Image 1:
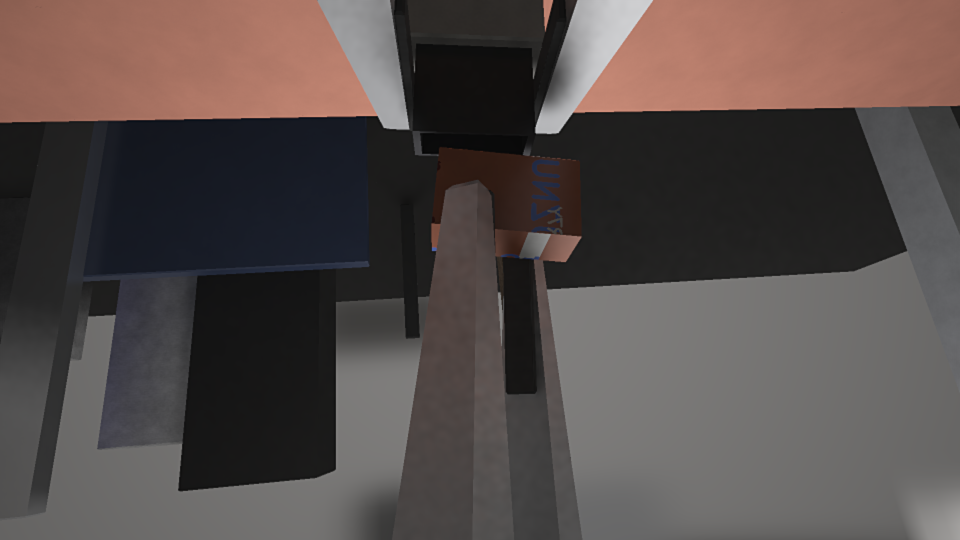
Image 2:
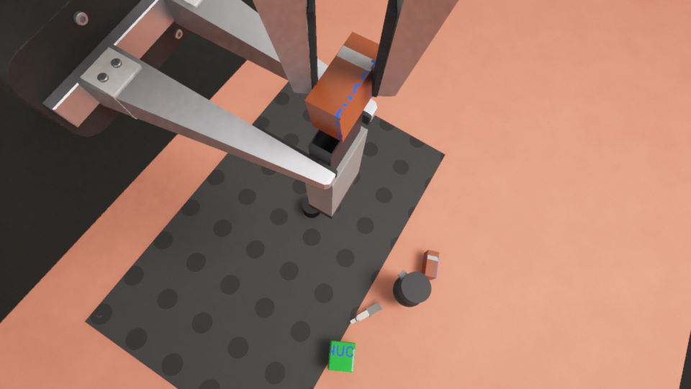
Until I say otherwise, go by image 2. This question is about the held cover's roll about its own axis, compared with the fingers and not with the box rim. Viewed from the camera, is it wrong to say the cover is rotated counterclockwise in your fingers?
Yes

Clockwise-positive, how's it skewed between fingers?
+31°

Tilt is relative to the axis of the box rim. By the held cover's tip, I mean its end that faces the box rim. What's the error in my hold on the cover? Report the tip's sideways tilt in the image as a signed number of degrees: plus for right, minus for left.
5°

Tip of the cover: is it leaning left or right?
Right.

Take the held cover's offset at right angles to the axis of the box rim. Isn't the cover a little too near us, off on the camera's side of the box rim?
No

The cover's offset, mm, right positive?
3.8 mm

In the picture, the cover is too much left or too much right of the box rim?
Too much right
